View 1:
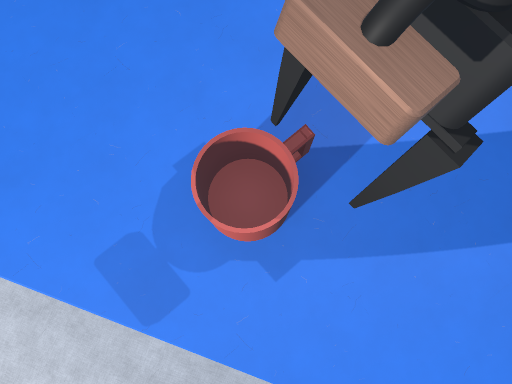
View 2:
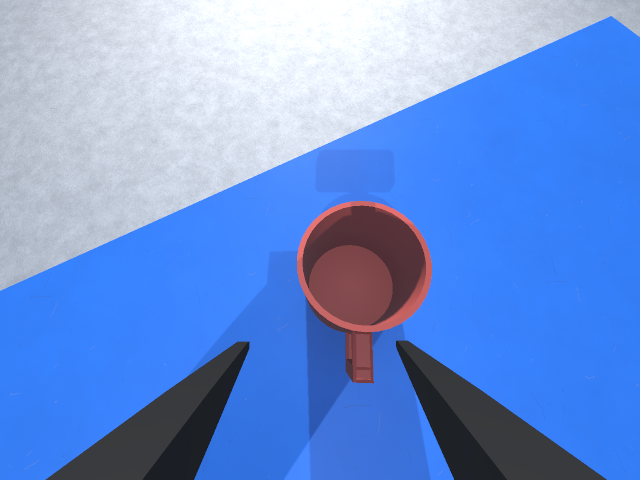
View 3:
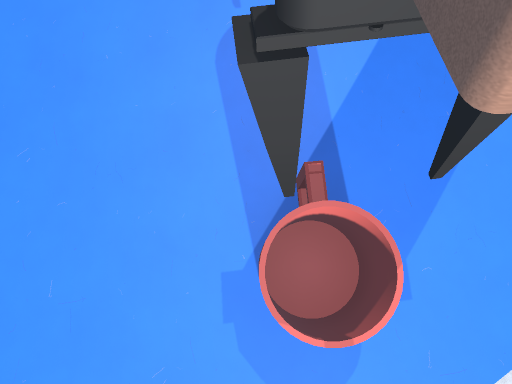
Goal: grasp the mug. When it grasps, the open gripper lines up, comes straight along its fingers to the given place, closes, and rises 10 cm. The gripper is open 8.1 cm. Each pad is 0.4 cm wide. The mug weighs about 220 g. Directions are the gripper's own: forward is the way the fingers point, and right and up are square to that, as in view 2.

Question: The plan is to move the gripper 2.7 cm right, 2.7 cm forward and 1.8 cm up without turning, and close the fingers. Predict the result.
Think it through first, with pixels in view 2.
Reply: Open fingertips: (301, 297) and (426, 296)
Their height above the table: 7.0 cm
Way in: clear.
The fingers overlap it by 1.9 cm from their tips.
Width at the pads: 7.2 cm
Once gripped, the pads press on it about 20° from head-on.
Weight: about 220 g
Center of mass: (354, 285)
The pads can hold that.
Answer: It's held firmly, and lifts cleanly.
